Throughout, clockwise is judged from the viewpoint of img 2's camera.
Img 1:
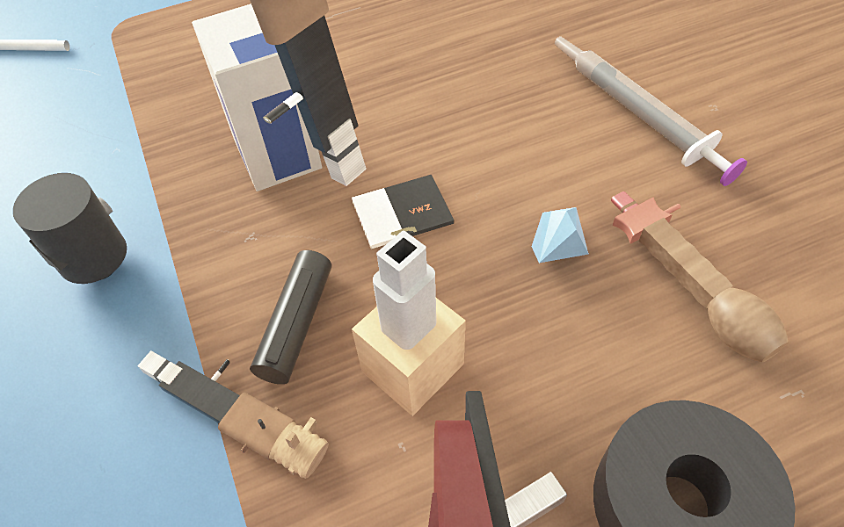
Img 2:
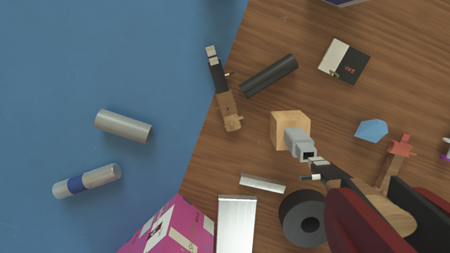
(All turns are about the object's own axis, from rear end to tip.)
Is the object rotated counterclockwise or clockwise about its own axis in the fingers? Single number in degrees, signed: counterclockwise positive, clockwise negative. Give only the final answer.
+5
